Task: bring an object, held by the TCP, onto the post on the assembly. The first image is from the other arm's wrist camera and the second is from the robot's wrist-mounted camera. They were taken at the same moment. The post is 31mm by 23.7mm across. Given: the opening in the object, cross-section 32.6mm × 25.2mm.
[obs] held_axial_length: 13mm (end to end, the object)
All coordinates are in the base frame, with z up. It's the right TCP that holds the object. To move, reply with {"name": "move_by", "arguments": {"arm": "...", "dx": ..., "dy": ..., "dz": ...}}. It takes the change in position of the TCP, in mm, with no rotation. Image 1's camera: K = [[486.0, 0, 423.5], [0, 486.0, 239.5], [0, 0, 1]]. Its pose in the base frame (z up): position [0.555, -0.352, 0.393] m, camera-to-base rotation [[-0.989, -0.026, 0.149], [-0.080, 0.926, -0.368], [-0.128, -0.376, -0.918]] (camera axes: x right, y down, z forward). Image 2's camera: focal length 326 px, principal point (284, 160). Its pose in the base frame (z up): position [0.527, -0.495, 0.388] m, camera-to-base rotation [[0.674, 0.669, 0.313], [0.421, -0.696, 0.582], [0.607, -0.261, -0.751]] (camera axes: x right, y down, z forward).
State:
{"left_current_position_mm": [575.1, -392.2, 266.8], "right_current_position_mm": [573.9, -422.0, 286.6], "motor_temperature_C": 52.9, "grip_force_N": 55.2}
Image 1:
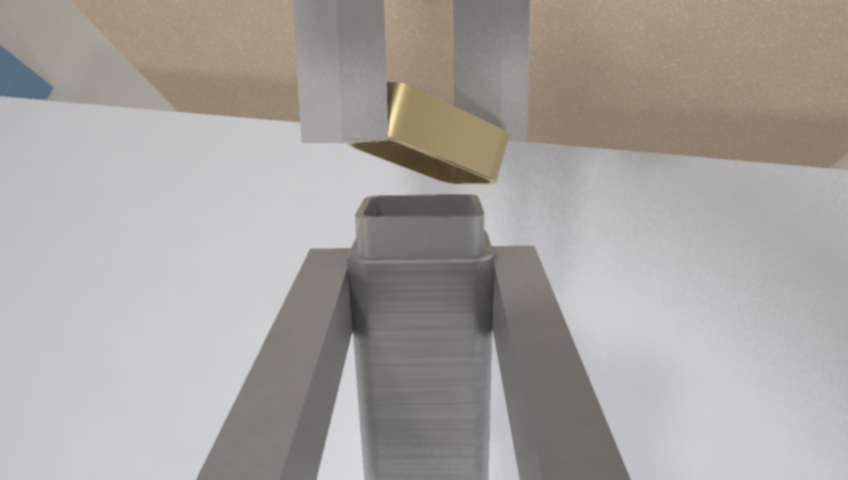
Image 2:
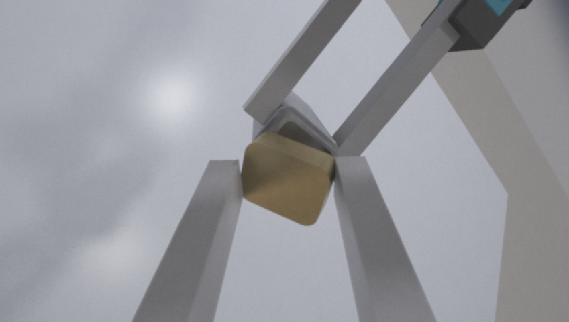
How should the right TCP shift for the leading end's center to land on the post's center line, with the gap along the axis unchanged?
{"name": "move_by", "arguments": {"arm": "right", "dx": -0.8, "dy": 3.2, "dz": 3.8}}
